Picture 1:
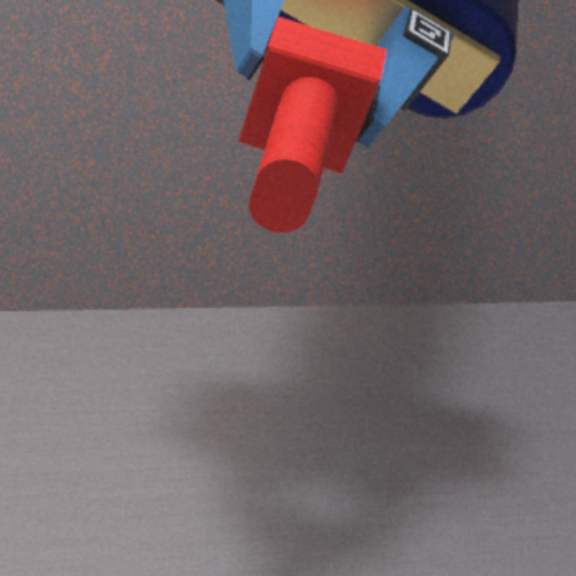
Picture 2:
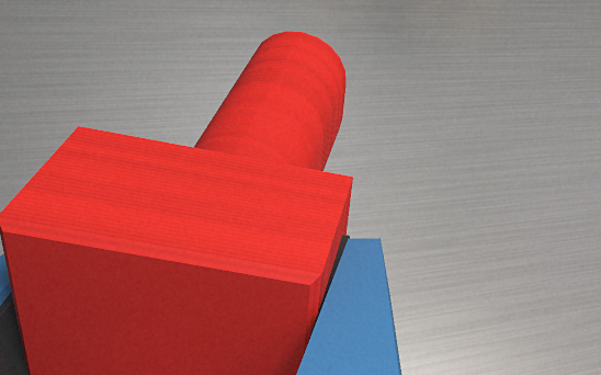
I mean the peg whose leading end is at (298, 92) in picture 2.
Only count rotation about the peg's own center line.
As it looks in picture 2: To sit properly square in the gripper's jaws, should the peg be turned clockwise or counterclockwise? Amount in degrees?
counterclockwise, 14 degrees

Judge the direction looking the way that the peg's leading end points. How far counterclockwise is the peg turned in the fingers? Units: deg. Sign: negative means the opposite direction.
-14
